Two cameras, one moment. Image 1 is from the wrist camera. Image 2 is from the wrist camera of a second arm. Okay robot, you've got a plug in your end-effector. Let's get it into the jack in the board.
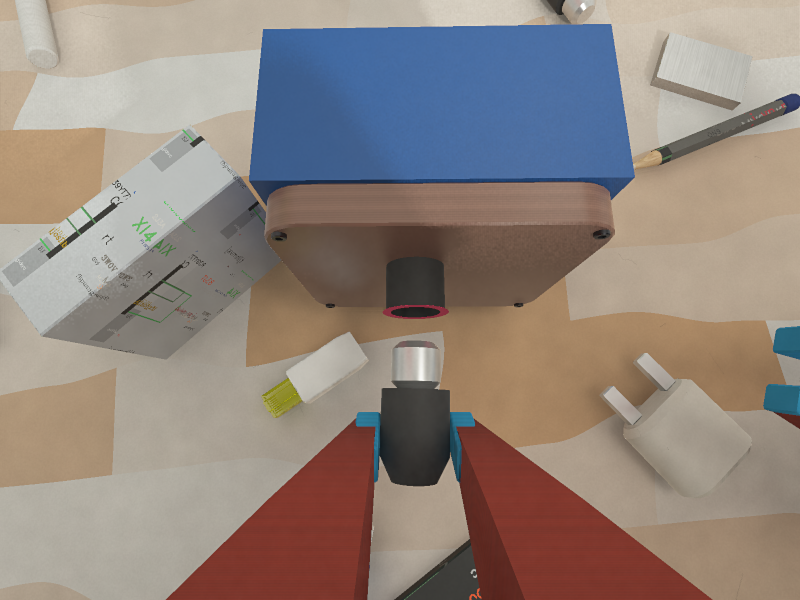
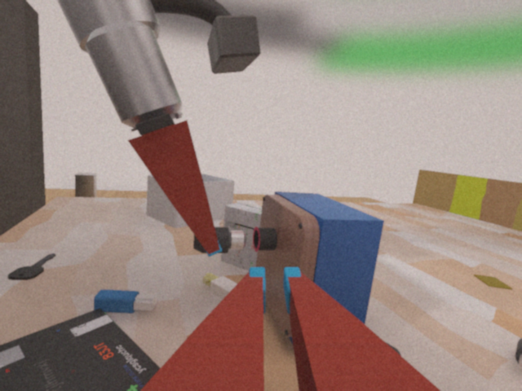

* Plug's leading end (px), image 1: [416, 343]
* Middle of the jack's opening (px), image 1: [415, 312]
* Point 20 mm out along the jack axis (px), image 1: [416, 377]
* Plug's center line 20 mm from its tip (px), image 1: [415, 410]
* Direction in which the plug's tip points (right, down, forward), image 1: [0.03, -0.97, 0.24]
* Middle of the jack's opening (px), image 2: [256, 239]
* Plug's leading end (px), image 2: [244, 240]
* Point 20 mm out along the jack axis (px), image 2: [231, 239]
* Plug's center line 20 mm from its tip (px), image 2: [219, 240]
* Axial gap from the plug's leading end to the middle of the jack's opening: 9 mm
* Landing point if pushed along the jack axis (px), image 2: [256, 240]
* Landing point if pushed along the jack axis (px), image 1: [416, 313]

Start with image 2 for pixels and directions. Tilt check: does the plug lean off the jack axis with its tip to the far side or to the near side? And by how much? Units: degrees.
2 degrees to the near side

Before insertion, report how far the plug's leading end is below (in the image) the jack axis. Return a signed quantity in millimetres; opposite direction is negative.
1

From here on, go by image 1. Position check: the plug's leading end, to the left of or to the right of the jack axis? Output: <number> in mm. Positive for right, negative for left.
0

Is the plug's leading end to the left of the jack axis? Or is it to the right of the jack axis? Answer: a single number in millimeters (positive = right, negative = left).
0

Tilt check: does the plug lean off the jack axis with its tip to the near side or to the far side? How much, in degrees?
0 degrees
